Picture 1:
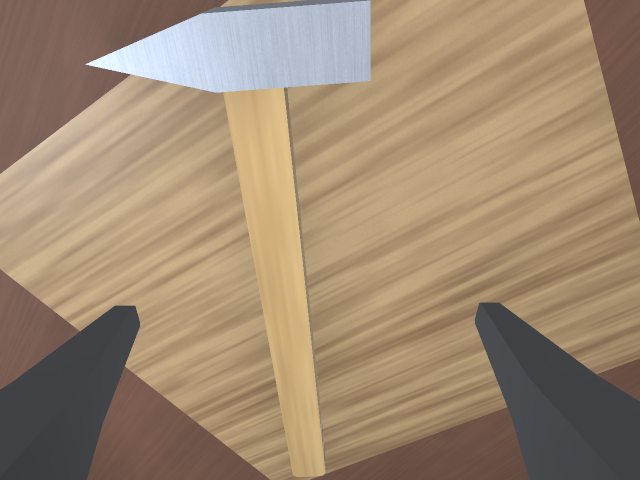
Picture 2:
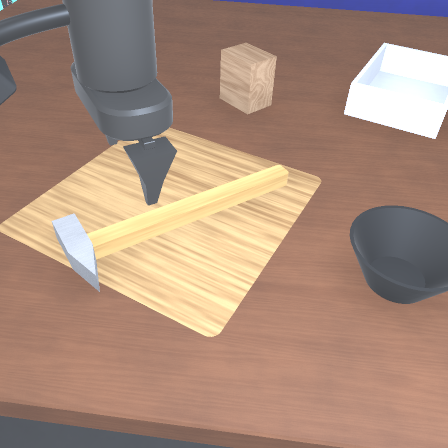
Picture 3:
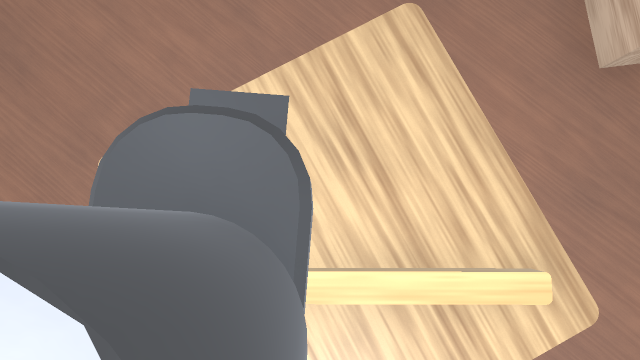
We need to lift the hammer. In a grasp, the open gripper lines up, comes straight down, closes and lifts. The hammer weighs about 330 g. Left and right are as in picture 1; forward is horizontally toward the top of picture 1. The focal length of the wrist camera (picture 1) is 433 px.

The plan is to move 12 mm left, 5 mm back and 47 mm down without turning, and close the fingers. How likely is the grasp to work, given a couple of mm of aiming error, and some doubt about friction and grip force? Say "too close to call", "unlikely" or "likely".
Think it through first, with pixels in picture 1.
Open fingertips: (148, 242) and (405, 241)
Their height above the table: 23 mm
Way in: clear.
Between the pads: nothing. They close 6 mm short of it.
Answer: unlikely

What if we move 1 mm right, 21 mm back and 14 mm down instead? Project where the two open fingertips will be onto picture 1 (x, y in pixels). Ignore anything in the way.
(168, 332) and (456, 329)

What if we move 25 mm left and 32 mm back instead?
(85, 388) and (386, 384)

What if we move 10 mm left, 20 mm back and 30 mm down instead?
(150, 301) and (416, 299)

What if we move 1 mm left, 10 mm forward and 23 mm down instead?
(151, 242) and (457, 241)

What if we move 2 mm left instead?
(129, 315) and (468, 312)

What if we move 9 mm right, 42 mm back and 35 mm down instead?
(210, 333) and (451, 330)
